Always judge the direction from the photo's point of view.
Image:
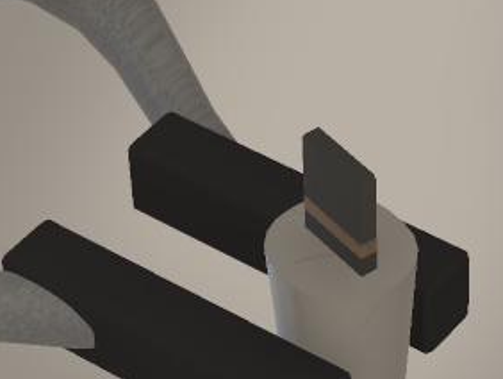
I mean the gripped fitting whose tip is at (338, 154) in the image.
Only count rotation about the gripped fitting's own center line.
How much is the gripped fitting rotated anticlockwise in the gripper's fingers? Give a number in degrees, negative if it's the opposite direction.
-17
